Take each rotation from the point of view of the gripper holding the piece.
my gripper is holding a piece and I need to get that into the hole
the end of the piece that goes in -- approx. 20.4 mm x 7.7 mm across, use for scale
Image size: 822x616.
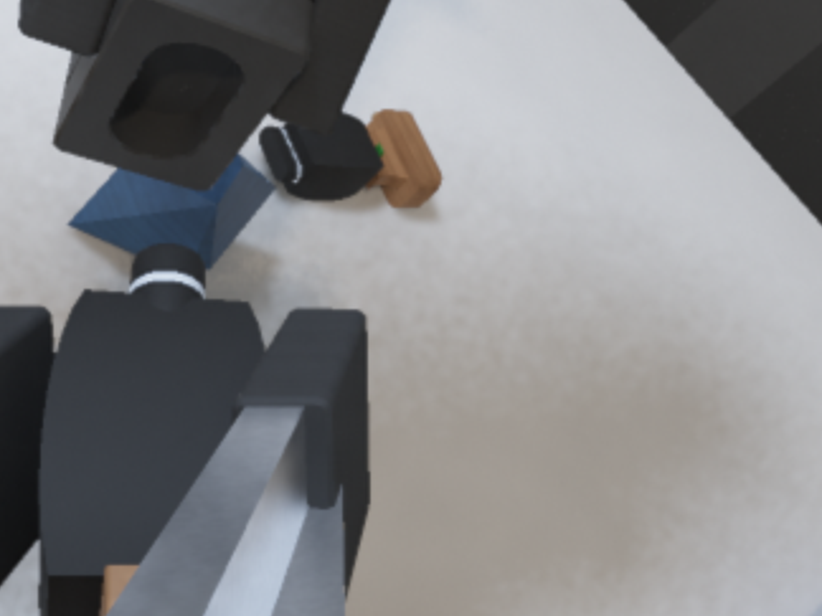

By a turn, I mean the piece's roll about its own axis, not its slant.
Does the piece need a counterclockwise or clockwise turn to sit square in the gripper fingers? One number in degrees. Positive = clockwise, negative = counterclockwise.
-16
